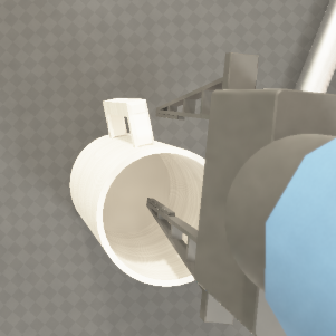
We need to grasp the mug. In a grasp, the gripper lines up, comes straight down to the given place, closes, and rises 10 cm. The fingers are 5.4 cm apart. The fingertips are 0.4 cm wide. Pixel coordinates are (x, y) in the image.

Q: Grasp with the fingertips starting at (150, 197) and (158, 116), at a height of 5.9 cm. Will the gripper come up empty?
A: No
